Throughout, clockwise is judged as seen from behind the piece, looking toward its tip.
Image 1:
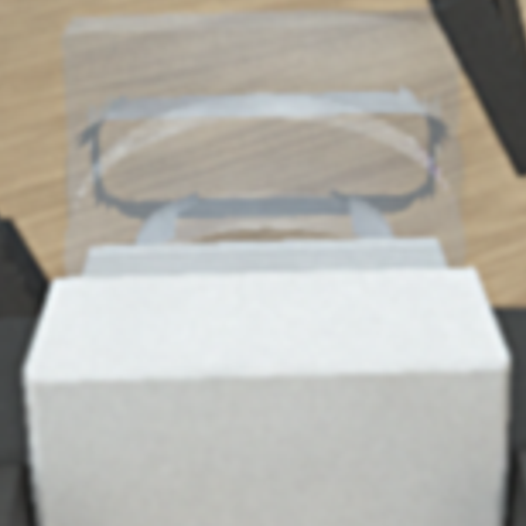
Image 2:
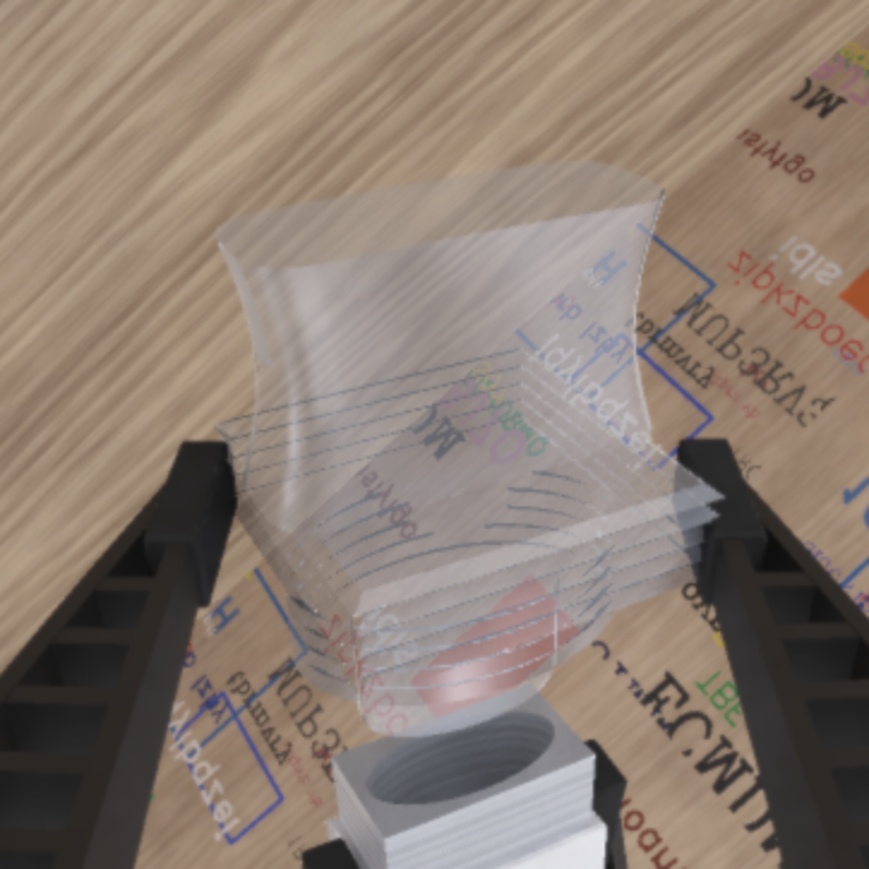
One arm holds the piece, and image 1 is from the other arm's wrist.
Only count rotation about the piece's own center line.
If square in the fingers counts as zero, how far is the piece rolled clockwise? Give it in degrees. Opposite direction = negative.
-27
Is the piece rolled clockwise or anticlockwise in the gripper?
anticlockwise
